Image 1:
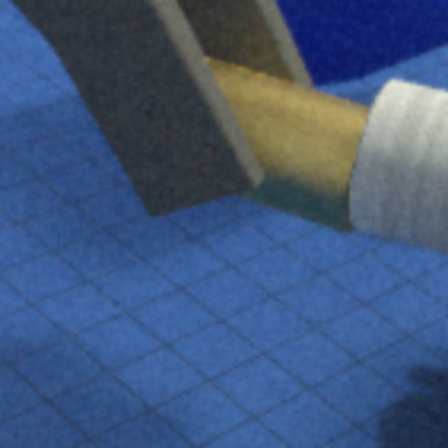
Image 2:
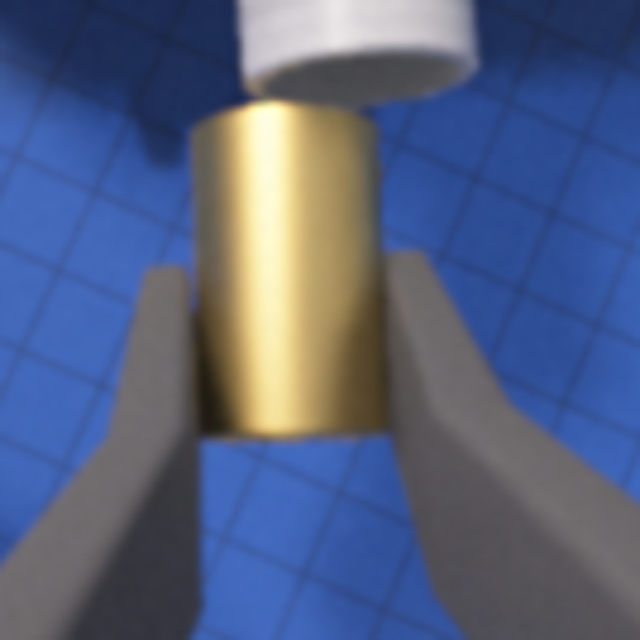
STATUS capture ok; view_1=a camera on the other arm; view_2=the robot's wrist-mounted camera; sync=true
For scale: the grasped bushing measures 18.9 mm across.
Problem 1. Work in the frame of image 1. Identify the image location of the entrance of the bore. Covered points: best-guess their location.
(375, 154)

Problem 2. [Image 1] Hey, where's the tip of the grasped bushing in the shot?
(367, 173)

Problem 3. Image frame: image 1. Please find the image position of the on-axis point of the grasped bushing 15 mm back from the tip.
(276, 144)

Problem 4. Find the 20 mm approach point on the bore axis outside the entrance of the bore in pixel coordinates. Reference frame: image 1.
(244, 123)

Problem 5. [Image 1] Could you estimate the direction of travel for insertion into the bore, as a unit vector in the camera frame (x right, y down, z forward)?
[0.95, 0.21, -0.23]

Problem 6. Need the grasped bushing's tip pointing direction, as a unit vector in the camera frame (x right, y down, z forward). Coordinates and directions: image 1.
[0.93, 0.27, -0.25]

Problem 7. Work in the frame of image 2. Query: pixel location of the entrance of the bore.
(361, 81)

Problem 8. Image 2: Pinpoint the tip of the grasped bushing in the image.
(285, 133)

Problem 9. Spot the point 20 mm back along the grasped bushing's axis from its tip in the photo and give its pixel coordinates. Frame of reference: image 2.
(290, 332)

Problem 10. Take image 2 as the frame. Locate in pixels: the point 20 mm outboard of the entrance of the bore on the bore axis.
(377, 291)

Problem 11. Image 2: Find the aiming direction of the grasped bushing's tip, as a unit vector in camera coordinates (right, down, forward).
[-0.03, -0.99, 0.14]

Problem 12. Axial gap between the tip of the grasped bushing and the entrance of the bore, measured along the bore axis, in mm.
2.9 mm

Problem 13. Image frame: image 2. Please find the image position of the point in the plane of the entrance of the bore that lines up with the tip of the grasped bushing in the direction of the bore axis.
(283, 105)

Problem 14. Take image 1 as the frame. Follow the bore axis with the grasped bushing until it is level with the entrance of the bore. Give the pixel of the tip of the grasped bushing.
(385, 177)

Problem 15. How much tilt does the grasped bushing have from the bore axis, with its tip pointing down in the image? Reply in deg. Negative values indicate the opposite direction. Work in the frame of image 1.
4

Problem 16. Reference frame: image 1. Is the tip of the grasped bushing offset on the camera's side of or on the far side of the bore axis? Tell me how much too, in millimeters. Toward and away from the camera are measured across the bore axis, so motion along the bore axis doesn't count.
10.1 mm to the far side

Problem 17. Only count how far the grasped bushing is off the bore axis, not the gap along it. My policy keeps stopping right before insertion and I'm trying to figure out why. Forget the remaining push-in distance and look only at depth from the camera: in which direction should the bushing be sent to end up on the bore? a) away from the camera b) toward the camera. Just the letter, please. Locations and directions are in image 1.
b

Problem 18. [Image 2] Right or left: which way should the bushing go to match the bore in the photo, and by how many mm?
Right, 7.7 mm

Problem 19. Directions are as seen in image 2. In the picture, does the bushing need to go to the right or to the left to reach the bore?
It needs to go to the right.
